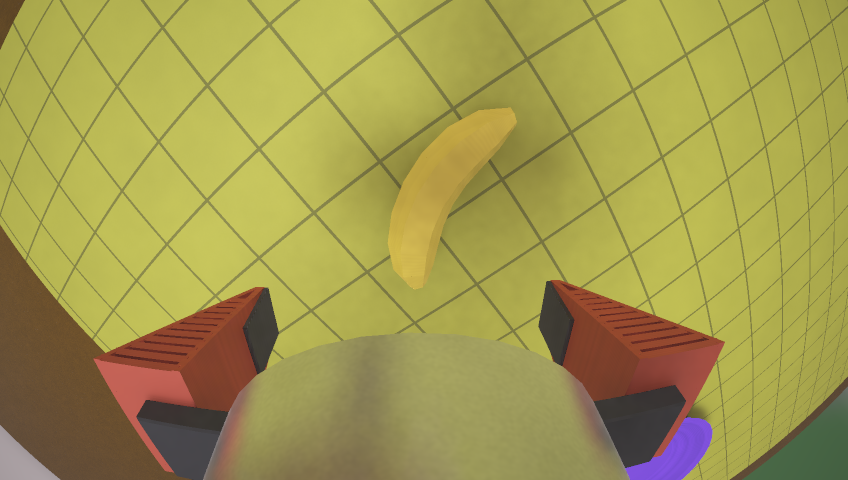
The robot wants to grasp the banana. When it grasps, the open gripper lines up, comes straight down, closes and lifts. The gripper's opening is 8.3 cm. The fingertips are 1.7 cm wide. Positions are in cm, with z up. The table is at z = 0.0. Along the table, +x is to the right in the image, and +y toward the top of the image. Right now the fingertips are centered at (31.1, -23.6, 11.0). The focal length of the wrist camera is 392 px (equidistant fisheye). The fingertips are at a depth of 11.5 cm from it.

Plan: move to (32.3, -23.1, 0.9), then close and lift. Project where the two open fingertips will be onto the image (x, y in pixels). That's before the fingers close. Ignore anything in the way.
(349, 192) and (504, 190)

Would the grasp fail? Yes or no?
No
